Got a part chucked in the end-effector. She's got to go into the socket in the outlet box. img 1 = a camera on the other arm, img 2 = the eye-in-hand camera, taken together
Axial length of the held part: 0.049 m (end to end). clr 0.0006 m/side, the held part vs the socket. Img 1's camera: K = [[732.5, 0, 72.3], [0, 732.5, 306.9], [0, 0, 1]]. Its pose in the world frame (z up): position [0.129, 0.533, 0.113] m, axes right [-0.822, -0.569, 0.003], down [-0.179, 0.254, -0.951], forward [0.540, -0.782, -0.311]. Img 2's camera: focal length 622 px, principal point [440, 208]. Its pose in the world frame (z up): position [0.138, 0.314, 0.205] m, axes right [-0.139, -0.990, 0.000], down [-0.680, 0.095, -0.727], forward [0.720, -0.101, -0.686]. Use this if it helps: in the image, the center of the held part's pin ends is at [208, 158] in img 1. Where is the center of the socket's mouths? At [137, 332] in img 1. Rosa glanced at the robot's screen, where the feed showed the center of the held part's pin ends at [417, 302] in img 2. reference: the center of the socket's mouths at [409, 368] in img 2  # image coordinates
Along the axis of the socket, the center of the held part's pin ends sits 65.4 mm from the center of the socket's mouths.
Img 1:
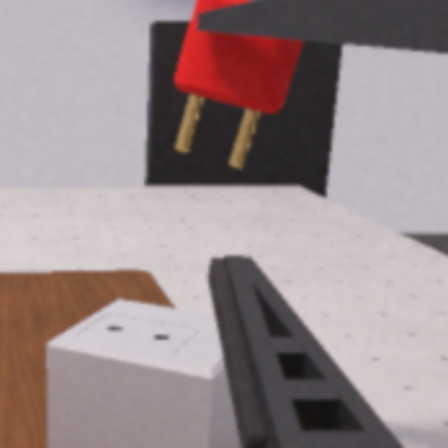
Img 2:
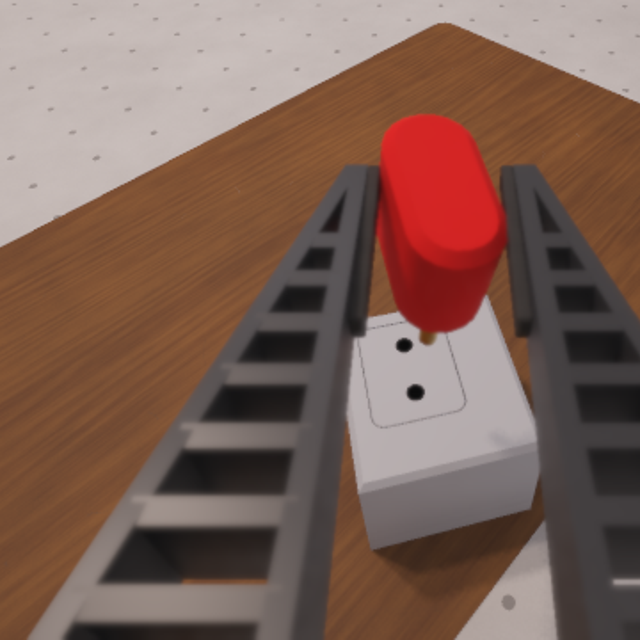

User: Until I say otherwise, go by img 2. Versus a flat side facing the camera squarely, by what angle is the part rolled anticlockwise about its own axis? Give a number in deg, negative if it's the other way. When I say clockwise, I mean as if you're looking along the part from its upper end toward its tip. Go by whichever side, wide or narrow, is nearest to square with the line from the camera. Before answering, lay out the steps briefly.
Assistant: Across its tip, its midline runs from [408, 303] to [425, 300]
Square to the camera, that would run from [408, 300] to [425, 303]
So it's rolled about 26° anticlockwise
Answer: 26
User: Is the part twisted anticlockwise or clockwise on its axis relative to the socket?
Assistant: Anticlockwise
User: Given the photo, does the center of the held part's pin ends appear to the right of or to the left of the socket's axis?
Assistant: Right
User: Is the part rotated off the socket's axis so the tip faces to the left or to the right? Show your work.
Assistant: Tip at [417, 302]
30 mm back along its center line: [432, 234]
If it were straight, that would be at [413, 212]
The difference has a component of 17.0 px to the right
At about 4.84 px/mm, that's 17.0 / 4.84 = 3.5 mm
Its upper end leans asin(3.5 / 30) = 7° that way, so its tip points to the left
Answer: Left
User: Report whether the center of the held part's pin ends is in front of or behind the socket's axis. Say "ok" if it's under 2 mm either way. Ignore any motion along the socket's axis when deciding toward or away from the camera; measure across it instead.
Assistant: In front
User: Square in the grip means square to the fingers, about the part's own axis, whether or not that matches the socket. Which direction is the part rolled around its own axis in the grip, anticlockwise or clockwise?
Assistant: Anticlockwise
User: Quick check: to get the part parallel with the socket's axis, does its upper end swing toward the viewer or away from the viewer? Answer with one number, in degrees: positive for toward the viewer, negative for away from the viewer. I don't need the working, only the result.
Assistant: -11
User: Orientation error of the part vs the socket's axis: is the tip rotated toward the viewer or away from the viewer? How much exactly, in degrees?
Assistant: Away, 11 degrees
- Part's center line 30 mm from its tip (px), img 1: [235, 65]
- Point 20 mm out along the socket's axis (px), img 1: [139, 281]
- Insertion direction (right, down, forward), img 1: [0.00, 0.95, 0.31]
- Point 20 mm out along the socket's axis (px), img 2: [407, 333]
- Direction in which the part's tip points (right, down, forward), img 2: [-0.13, 0.58, 0.80]
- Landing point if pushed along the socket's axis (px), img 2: [422, 431]
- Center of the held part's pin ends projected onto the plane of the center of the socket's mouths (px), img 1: [197, 344]
